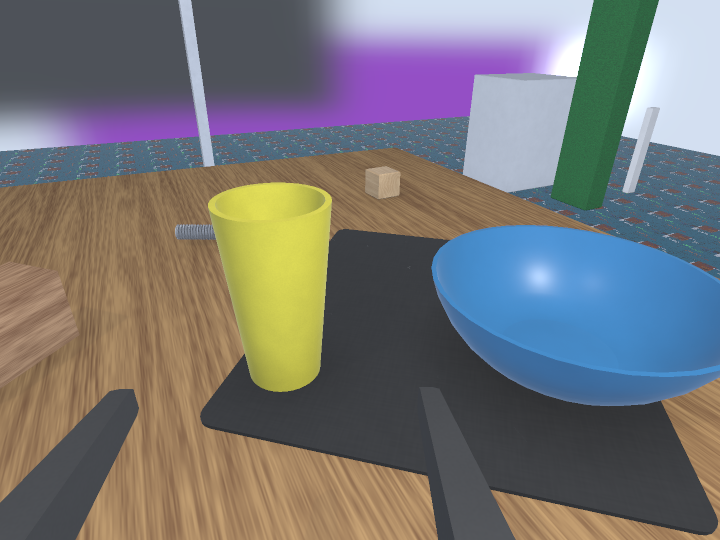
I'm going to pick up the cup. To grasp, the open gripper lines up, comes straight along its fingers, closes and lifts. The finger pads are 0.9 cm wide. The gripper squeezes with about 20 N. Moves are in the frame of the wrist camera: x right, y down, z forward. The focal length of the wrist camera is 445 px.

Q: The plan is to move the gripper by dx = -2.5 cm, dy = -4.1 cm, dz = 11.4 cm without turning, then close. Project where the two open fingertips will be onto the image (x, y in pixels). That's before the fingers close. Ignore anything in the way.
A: (197, 261) and (345, 261)

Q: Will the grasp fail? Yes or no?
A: No

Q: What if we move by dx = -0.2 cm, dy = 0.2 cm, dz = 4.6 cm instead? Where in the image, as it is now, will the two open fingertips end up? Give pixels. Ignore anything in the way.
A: (191, 369) and (397, 368)
